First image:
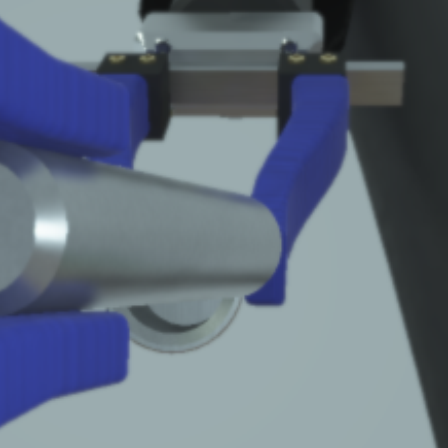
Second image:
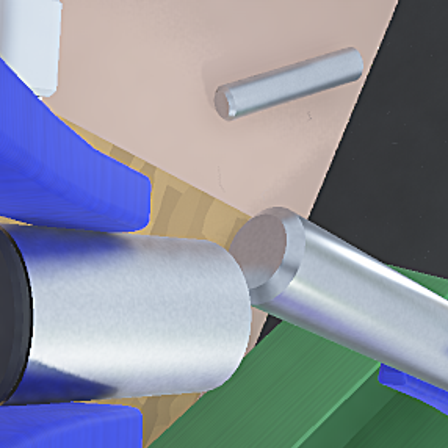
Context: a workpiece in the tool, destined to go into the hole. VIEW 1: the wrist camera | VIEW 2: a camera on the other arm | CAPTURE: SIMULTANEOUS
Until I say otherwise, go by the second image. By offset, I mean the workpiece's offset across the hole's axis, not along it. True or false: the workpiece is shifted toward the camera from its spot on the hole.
True

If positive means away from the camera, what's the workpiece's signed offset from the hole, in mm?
-5.2 mm

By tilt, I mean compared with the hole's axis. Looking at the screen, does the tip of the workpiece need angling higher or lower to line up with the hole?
Lower

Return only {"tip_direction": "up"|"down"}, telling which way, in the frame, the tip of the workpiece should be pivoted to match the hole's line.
{"tip_direction": "down"}

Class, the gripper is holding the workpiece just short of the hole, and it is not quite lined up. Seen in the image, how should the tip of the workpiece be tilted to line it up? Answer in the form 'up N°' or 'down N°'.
down 16°

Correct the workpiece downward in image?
Yes
